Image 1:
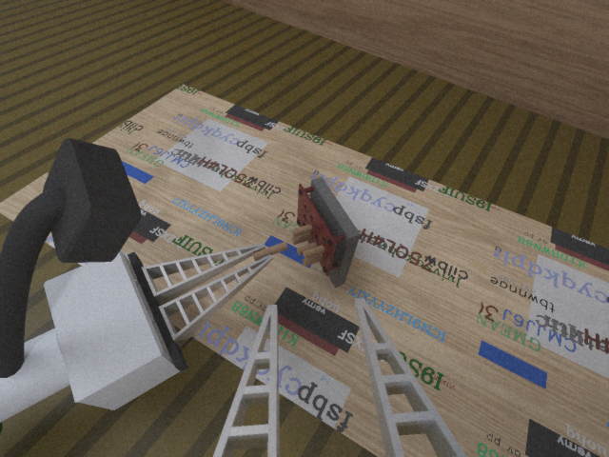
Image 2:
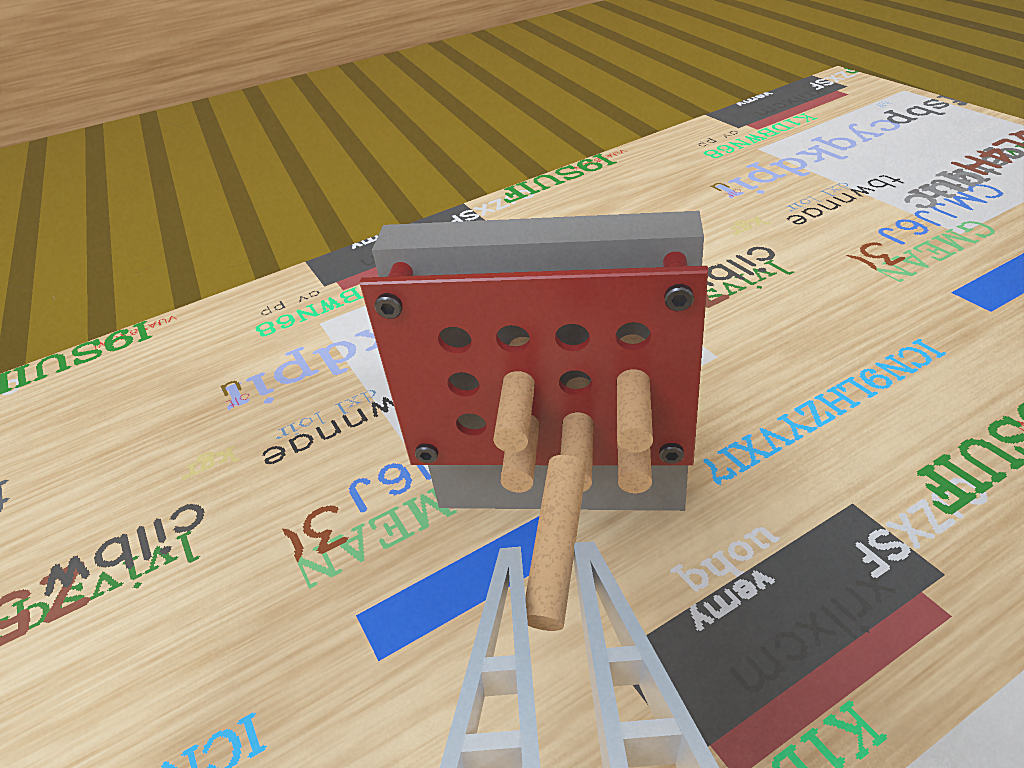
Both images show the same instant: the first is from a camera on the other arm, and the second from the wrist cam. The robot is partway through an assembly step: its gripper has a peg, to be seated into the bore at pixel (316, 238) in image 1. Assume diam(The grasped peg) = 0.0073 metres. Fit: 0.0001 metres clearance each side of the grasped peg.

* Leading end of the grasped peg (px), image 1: (287, 245)
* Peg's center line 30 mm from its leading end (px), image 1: (255, 256)
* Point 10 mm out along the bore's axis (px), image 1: (306, 241)
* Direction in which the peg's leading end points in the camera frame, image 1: [0.94, -0.34, 0.04]
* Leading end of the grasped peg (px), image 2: (567, 464)
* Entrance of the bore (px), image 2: (575, 383)
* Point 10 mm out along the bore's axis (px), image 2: (573, 413)
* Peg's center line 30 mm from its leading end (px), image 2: (543, 617)
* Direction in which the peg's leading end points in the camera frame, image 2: [0.18, -0.80, 0.57]
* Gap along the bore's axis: 29.5 mm
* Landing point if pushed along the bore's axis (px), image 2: (573, 366)
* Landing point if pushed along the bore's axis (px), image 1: (317, 234)
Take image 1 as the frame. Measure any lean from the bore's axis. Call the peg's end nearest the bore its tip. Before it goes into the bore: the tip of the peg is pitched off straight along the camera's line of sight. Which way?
Toward the lens
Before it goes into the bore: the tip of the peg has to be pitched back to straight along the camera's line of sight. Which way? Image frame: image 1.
Away from the lens
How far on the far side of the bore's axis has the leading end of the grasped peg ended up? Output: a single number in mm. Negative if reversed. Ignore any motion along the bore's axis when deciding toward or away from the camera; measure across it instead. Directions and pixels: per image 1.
-4.1
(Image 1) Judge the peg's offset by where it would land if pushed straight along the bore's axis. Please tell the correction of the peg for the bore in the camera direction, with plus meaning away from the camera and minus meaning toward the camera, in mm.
+4.1 mm
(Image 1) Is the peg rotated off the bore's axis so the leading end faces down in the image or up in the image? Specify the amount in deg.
Up, 1.2°
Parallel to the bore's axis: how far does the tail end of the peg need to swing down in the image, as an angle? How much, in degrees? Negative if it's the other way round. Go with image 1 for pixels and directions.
-1.2
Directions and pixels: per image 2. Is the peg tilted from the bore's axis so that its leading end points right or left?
Right
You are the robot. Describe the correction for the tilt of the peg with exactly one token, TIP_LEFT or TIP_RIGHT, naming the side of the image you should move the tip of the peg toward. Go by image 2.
TIP_LEFT
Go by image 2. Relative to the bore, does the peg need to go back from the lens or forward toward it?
Back from the lens, 4.8 mm.
